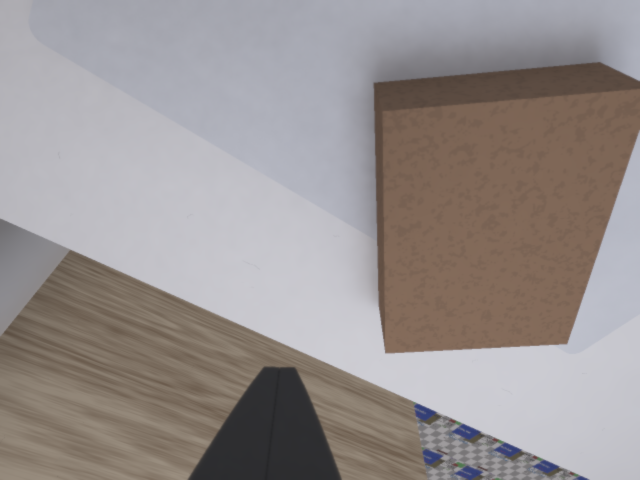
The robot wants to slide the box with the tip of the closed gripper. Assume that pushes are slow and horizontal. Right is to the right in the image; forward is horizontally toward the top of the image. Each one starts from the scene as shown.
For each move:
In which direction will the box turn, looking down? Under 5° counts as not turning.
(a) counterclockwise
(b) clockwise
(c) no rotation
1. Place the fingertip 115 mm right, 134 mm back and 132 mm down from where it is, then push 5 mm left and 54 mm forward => c
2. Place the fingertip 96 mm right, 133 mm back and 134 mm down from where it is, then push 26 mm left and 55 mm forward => b
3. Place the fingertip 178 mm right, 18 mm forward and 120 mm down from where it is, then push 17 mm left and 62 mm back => b
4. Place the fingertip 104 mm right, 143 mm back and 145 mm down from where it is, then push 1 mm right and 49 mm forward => c
